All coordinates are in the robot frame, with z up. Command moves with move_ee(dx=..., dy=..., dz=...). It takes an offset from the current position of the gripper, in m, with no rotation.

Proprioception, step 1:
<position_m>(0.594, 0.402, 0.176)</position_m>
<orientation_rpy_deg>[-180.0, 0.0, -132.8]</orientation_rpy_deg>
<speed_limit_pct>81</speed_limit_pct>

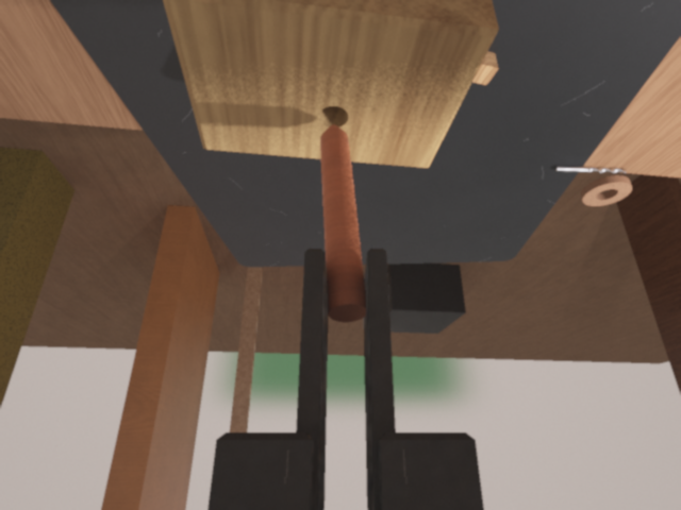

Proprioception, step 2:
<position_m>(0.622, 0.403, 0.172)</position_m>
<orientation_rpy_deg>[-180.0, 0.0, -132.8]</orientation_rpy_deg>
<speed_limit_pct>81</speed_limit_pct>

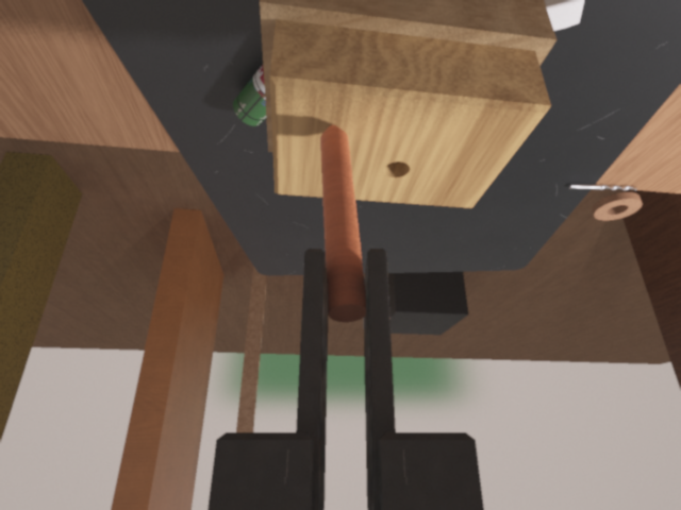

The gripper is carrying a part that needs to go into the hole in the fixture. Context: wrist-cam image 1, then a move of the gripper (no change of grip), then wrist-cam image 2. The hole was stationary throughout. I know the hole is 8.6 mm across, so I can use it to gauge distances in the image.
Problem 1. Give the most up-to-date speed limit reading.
81%
